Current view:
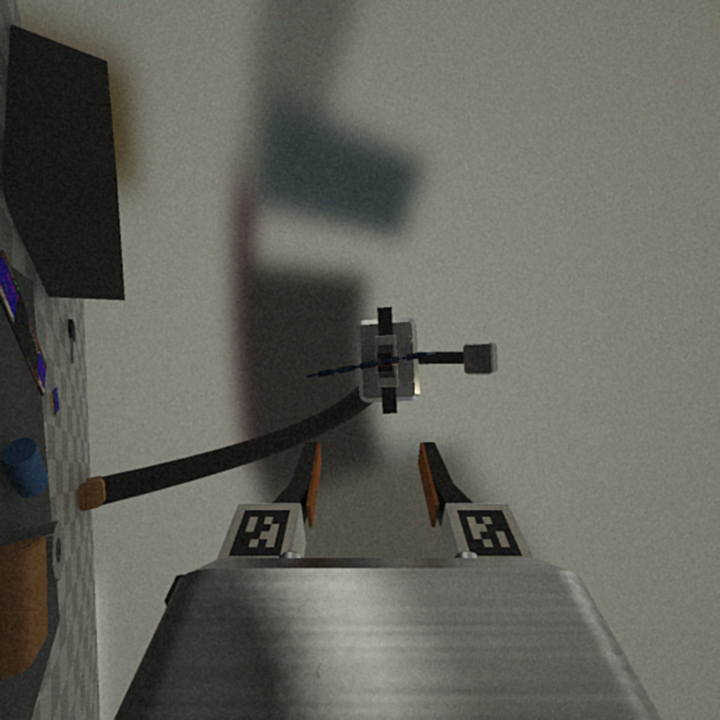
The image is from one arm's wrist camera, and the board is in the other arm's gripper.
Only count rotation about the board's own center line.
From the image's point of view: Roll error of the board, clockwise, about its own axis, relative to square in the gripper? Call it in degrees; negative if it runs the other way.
-8.0
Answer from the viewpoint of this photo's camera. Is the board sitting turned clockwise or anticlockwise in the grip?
Anticlockwise
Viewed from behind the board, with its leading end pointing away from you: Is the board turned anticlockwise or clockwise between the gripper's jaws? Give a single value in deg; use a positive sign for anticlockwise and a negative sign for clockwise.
-8.0
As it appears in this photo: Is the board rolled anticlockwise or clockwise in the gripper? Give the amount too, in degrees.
Anticlockwise, 8.0 deg
